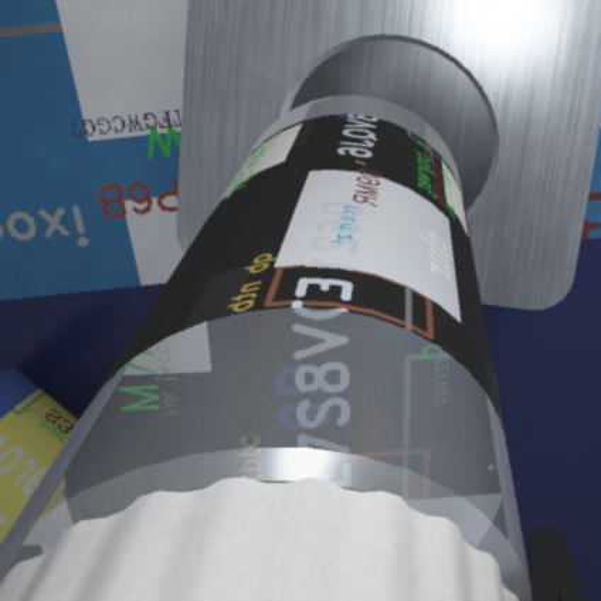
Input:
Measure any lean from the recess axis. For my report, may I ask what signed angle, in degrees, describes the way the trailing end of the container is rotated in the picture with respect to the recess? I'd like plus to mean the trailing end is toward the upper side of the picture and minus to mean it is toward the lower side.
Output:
-9°
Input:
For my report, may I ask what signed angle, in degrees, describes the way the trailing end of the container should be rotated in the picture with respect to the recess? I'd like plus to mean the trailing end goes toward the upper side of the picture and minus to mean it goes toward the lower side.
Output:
+9°
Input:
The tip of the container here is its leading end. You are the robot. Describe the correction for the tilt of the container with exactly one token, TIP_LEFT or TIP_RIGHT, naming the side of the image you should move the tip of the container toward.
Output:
TIP_RIGHT
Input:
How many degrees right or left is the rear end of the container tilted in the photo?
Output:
8° right.
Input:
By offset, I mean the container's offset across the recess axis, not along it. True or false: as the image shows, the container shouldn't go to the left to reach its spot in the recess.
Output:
True
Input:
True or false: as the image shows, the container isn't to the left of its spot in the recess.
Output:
False
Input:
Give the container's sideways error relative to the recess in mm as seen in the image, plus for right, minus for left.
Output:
-5 mm
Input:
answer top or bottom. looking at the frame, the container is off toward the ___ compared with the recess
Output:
bottom
